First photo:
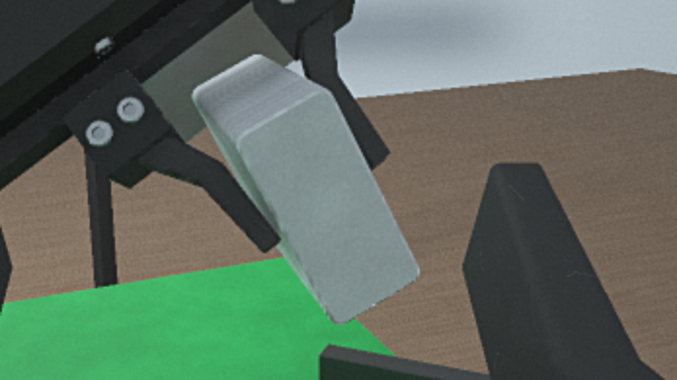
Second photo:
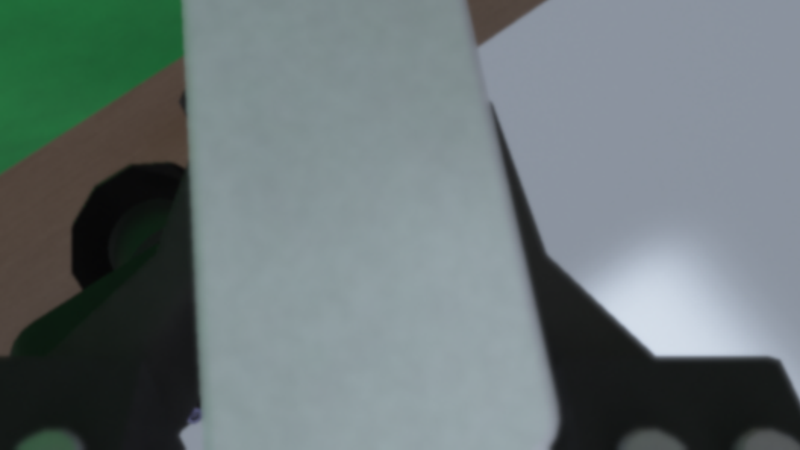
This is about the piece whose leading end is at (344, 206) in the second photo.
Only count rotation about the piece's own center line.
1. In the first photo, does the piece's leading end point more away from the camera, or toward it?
Toward
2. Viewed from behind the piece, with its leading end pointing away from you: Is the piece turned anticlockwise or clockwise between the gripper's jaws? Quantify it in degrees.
8° anticlockwise
